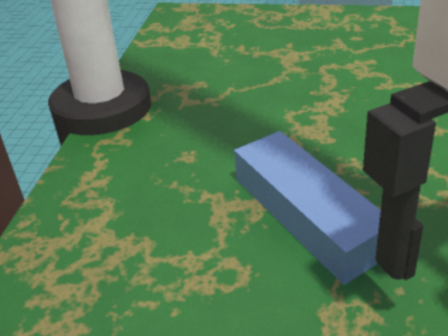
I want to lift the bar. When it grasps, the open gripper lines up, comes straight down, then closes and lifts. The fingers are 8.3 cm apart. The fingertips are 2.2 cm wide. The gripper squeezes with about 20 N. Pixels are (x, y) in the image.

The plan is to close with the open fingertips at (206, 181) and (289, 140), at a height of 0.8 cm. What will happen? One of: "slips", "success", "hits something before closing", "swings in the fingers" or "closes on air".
success
